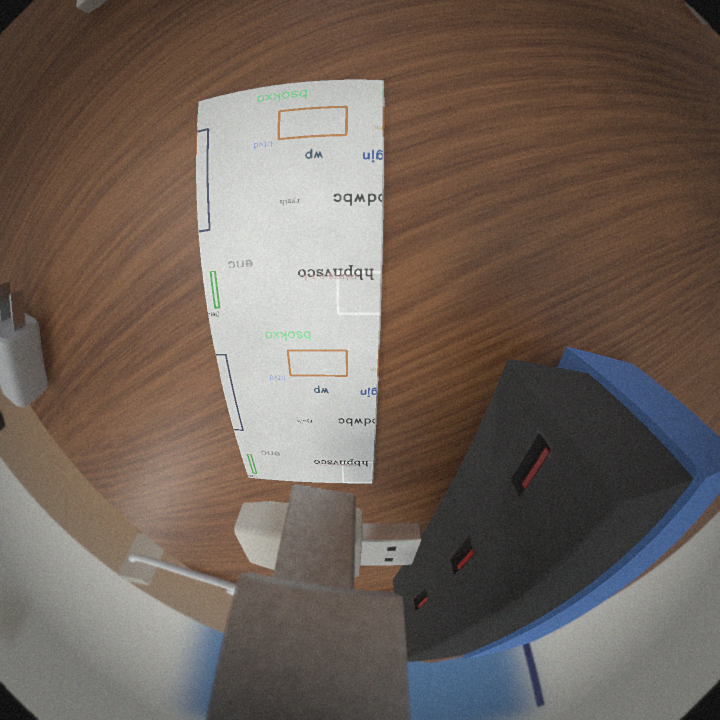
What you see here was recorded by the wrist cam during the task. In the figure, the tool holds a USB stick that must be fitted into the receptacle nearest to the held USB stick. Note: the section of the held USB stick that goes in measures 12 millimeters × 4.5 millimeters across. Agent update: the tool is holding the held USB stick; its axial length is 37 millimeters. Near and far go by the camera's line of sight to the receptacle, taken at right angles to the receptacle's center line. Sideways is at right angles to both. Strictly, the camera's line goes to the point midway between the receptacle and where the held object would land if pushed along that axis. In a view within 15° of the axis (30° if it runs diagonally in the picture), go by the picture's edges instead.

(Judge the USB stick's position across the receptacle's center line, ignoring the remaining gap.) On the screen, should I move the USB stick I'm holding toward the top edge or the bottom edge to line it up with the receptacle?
bottom
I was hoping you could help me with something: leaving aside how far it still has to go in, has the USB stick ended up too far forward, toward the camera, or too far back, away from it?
forward
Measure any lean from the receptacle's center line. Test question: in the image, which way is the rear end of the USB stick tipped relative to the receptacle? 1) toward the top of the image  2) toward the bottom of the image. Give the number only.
2
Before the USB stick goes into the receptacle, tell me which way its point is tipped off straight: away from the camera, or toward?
Toward
